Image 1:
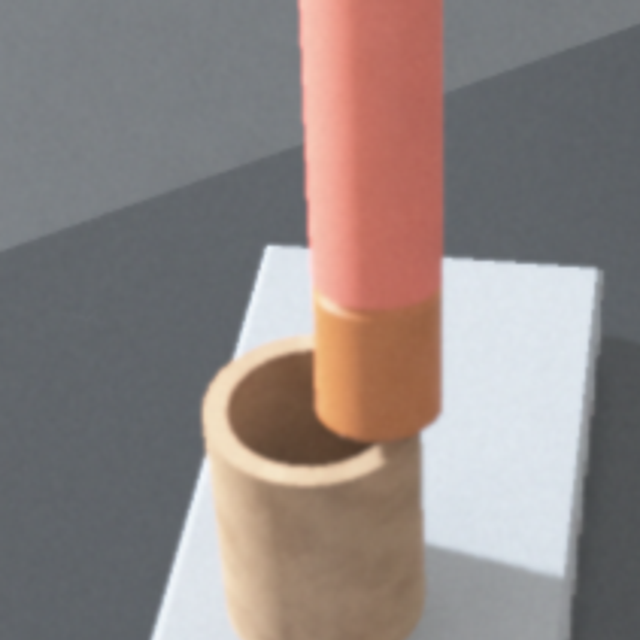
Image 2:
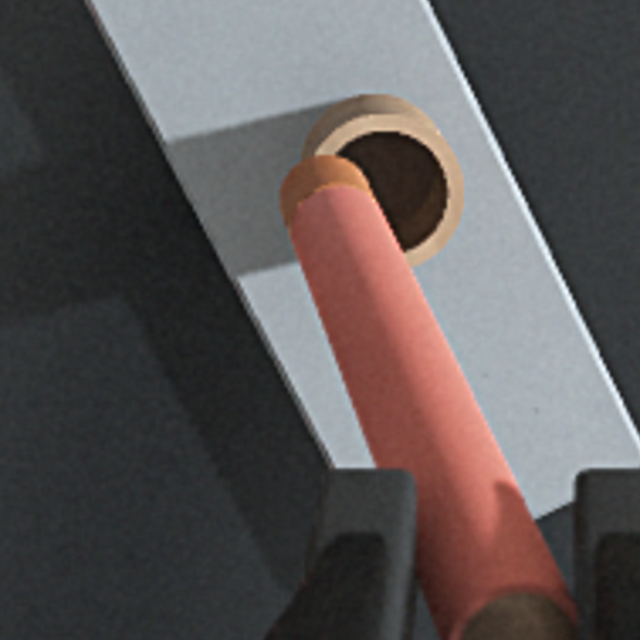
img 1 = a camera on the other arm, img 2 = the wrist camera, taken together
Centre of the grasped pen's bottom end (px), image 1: (380, 415)
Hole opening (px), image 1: (312, 406)
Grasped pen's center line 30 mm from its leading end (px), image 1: (373, 80)
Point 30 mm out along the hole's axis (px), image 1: (291, 118)
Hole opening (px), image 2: (384, 193)
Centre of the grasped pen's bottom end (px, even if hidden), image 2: (323, 196)
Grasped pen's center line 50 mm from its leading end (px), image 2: (389, 348)
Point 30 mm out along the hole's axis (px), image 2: (400, 232)
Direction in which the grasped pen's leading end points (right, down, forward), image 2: [-0.20, -0.38, 0.90]
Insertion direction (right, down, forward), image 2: [-0.11, -0.23, 0.97]
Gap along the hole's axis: 0.0028 m
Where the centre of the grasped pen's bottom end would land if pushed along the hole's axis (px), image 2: (322, 193)
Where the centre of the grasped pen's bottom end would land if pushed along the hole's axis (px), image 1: (381, 439)
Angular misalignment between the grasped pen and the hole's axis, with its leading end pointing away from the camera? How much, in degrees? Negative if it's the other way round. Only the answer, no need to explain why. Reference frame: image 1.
-11
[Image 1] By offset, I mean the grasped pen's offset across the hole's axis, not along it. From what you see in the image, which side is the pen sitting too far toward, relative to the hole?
The right
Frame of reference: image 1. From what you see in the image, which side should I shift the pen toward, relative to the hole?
The left
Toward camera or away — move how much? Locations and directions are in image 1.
4.5 mm away from the camera.
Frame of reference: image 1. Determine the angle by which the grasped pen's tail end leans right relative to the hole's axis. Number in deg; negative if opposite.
+1
